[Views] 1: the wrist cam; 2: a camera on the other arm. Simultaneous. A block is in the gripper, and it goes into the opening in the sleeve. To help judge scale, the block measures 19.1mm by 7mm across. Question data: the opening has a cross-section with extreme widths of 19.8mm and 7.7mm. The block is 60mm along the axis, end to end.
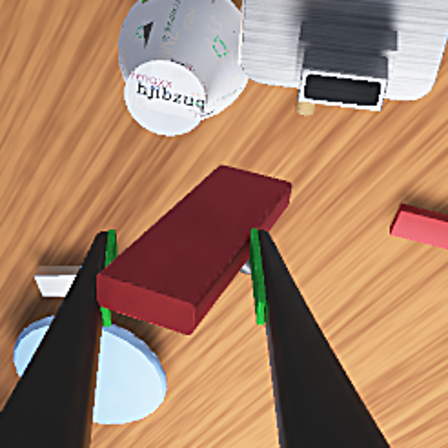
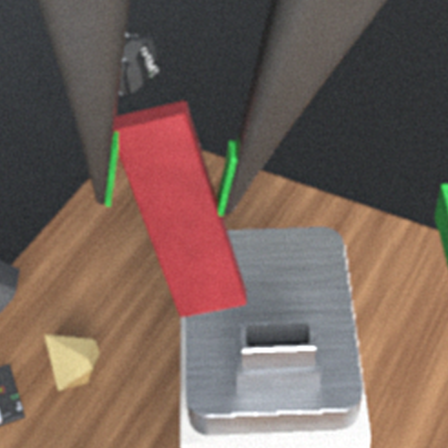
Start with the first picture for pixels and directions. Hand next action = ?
Swing the block's back end 13° right and 17° to the far side, pivoting on its tip. Shift the block 18.8 mm right and 9.4 mm to the near side. Then push it straight in.
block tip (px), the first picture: x=253, y=185
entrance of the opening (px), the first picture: x=342, y=90
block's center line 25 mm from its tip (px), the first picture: x=216, y=225
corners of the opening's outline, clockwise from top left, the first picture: x=306, y=73, x=382, y=82, x=377, y=107, x=302, y=98
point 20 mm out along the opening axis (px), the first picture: x=338, y=134
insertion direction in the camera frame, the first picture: [0.17, -0.69, 0.70]
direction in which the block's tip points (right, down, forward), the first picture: [0.37, -0.42, 0.83]
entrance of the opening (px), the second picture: x=277, y=335
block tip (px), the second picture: x=213, y=303
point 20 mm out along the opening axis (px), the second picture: x=278, y=297
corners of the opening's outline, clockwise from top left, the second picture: x=245, y=325, x=309, y=323, x=311, y=344, x=246, y=347
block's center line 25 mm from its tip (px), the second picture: x=188, y=231
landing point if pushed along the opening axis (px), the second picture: x=217, y=364
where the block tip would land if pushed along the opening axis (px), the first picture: x=268, y=112
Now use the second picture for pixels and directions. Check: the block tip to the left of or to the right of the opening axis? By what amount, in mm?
left, 18.5 mm
